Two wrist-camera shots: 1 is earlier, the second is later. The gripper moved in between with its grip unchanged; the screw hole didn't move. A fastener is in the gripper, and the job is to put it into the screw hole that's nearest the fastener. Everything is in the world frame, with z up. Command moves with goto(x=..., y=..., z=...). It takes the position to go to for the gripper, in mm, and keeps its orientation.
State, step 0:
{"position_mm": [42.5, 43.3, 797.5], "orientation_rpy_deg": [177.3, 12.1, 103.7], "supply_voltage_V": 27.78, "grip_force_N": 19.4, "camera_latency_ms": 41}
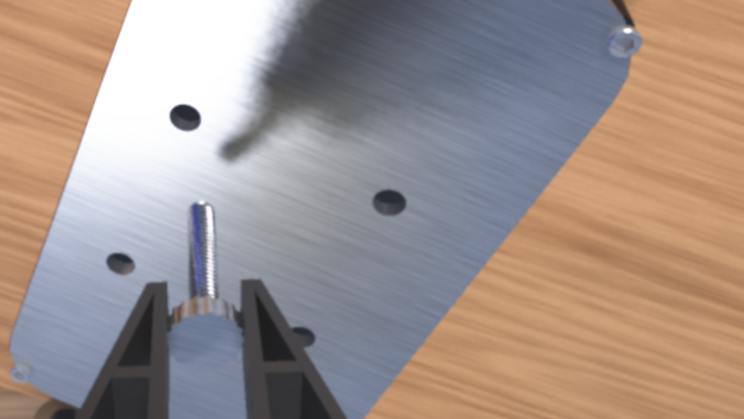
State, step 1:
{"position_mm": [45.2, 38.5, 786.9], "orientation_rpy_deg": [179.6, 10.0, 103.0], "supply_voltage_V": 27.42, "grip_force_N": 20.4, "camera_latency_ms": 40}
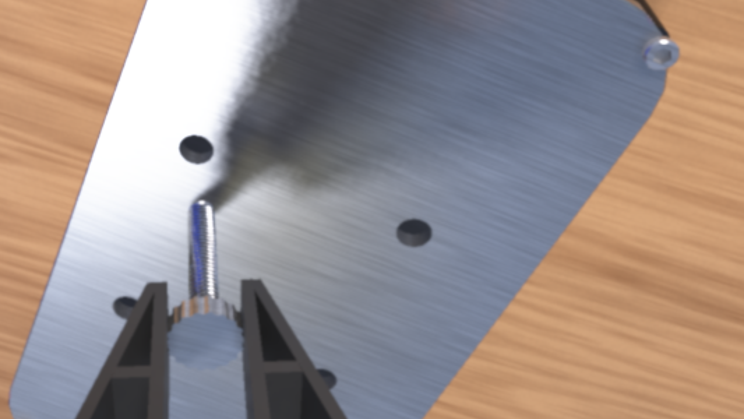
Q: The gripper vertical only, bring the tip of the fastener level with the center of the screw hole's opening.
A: goto(x=45.2, y=38.5, z=786.4)
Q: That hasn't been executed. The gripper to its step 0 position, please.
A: goto(x=42.5, y=43.3, z=797.5)
